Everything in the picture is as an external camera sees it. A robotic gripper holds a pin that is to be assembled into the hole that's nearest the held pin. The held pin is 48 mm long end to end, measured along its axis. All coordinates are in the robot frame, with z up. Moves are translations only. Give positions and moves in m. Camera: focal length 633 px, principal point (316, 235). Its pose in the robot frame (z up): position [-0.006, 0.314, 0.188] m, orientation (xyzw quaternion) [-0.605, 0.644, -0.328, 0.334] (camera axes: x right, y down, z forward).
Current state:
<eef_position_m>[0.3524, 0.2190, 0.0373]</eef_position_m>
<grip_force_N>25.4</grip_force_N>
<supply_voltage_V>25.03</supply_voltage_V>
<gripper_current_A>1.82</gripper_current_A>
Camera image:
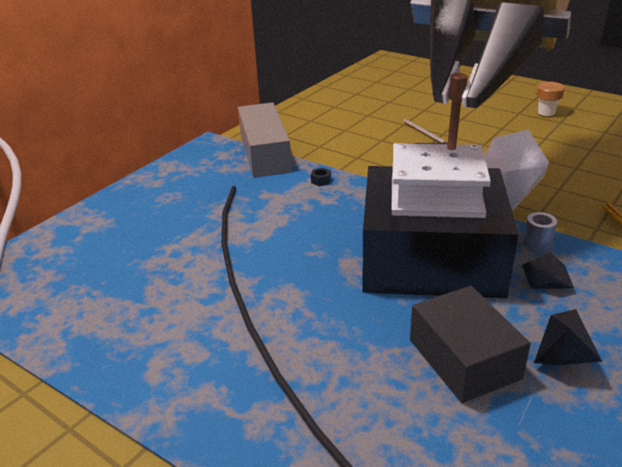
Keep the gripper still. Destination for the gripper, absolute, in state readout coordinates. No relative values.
[0.3524, 0.2190, 0.0373]
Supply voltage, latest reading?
25.03 V
